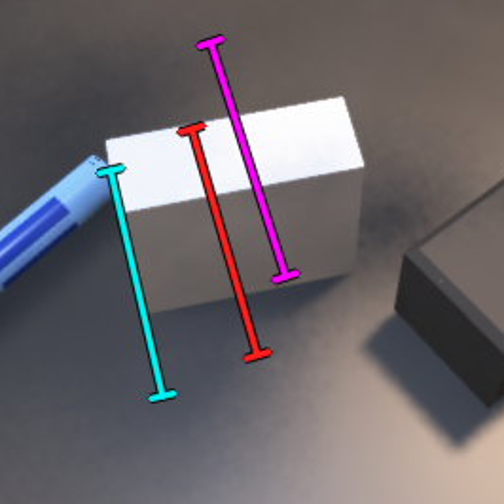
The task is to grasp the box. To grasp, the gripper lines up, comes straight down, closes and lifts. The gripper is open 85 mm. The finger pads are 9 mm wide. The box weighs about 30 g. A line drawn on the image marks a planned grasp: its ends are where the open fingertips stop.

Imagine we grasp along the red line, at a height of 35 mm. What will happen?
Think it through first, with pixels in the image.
Open fingertips: (191, 129) and (257, 355)
Way in: clear.
The fingers overlap it by 30 mm from their tips.
Width at the pads: 27 mm
Once gripped, the pads press on it head-on.
Weight: about 30 g
Center of mass: (240, 211), 8 mm horizontally from the middle of where it's gripped
The pads can hold that.
Answer: It's held firmly, and lifts cleanly.
